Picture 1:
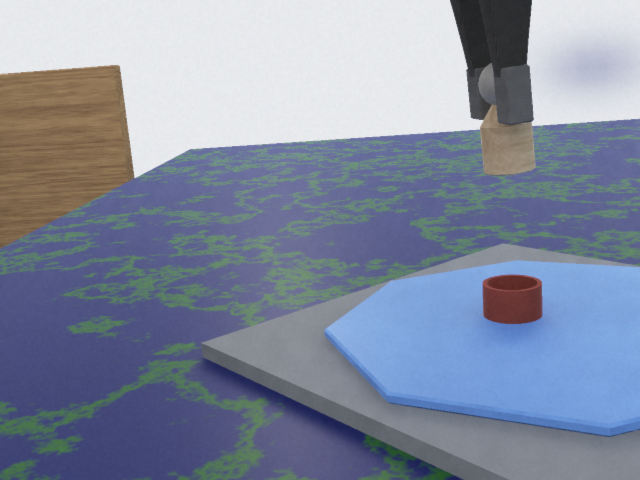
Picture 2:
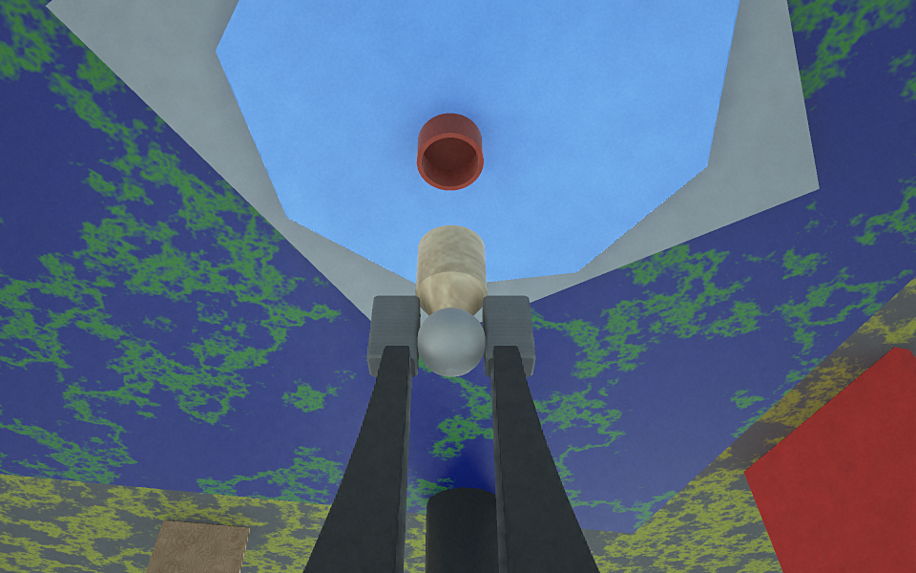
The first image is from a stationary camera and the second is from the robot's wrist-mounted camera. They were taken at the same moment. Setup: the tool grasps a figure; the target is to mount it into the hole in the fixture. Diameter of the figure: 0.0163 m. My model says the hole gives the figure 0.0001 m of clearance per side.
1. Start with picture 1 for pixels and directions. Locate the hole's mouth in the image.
[511, 282]
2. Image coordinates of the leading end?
[509, 171]
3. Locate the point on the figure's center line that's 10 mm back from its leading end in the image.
[507, 140]
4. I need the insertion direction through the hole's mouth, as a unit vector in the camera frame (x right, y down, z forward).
[0.08, 0.97, 0.23]
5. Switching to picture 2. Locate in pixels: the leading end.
[451, 248]
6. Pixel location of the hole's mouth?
[450, 162]
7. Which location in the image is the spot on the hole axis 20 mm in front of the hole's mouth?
[450, 204]
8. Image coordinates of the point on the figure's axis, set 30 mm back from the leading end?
[451, 348]
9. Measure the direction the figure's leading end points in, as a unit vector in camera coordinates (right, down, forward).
[0.00, -0.75, 0.66]
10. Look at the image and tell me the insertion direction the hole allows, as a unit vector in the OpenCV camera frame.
[-0.01, -0.71, 0.71]
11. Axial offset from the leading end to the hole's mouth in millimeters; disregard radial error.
37.9 mm
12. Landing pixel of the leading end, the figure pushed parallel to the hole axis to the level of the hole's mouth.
[450, 162]
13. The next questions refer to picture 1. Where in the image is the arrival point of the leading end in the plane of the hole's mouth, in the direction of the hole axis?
[511, 282]
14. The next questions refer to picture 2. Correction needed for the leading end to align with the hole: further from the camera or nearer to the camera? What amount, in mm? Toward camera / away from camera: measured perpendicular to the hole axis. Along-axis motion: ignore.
0.0 mm
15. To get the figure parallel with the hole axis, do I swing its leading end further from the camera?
yes
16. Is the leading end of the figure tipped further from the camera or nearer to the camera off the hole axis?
nearer
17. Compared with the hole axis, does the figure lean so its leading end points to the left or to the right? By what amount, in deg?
right, 1°
